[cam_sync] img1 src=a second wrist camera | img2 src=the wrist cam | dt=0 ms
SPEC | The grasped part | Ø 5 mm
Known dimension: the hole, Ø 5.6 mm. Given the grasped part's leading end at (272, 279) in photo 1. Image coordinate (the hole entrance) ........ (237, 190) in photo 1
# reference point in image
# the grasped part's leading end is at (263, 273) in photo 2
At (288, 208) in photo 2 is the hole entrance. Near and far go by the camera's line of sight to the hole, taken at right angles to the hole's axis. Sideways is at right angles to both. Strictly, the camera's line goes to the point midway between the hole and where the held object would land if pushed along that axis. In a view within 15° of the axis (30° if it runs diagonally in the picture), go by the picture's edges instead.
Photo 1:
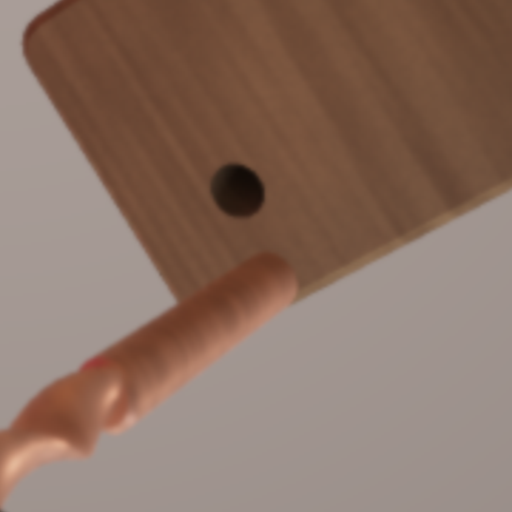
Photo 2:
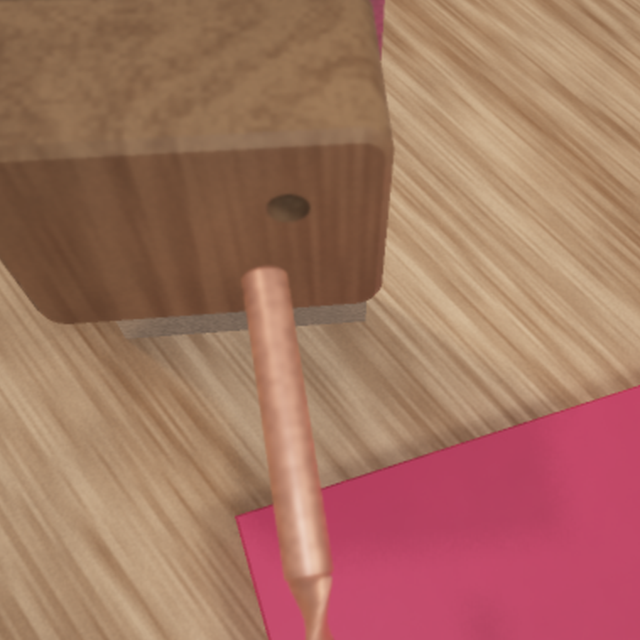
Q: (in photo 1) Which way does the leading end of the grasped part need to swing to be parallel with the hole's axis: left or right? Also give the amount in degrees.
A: left, 12°
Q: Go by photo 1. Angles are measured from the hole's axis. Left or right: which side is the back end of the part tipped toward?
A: Left
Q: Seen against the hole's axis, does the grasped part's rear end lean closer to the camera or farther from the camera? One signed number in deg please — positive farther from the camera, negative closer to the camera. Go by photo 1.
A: -1
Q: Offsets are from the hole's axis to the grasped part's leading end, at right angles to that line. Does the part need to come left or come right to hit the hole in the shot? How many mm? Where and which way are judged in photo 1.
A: Left, 6.6 mm
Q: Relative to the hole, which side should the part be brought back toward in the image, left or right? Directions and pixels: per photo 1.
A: Left
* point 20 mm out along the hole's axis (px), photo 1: (189, 264)
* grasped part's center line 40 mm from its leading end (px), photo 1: (53, 431)
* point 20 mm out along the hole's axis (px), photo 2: (298, 350)
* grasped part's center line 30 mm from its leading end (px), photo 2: (305, 547)
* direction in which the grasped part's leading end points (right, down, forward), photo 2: [-0.18, -0.95, 0.24]
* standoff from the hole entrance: 1.31 cm
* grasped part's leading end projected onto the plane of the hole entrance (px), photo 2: (258, 179)
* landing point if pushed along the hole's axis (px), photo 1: (296, 228)
